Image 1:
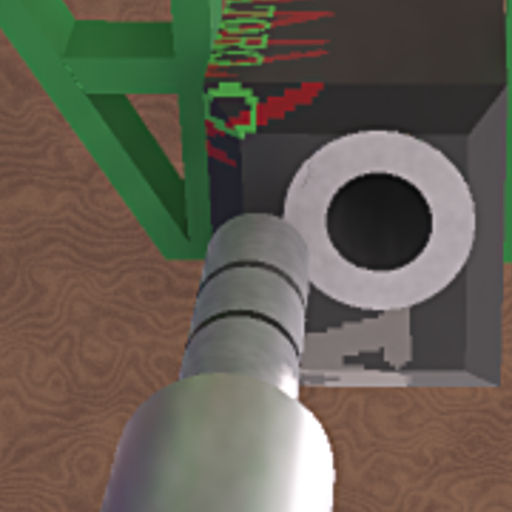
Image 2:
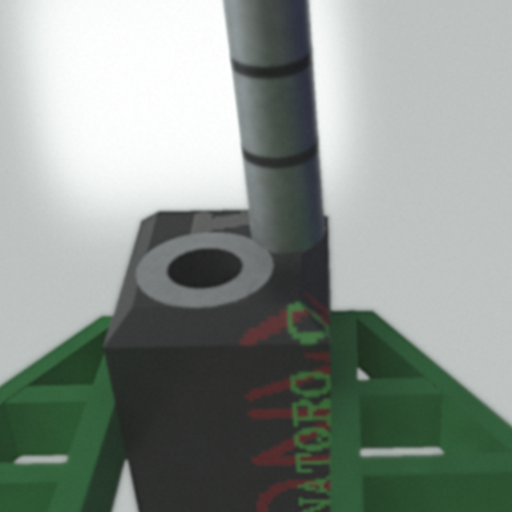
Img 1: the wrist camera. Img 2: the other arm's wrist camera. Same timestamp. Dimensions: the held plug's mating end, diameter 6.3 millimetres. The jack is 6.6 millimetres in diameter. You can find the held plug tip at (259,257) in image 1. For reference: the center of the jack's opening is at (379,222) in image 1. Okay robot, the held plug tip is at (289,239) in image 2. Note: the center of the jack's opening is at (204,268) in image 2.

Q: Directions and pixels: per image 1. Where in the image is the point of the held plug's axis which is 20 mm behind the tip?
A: (237,390)

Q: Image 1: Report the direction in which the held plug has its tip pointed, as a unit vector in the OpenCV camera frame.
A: [-0.01, -0.49, 0.87]

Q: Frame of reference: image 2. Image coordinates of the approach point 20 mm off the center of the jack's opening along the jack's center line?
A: (176,39)

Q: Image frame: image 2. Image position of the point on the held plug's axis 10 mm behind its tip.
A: (279,136)

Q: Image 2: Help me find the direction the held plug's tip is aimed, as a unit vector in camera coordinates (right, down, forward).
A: [0.04, 0.74, 0.67]

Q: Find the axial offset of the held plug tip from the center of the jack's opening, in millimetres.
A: 1.6

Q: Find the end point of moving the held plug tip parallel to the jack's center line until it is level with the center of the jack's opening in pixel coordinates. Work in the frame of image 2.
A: (290,256)

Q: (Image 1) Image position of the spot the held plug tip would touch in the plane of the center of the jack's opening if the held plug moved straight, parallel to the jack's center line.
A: (261,246)

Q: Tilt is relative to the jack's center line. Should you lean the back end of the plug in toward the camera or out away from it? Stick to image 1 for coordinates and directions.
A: away

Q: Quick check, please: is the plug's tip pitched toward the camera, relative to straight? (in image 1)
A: No

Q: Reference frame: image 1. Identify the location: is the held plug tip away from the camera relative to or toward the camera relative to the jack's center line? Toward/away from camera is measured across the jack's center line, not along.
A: Away

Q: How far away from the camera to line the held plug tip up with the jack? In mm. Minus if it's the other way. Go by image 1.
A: -2.7

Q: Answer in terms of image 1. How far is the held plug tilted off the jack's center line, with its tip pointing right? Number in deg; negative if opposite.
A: -1
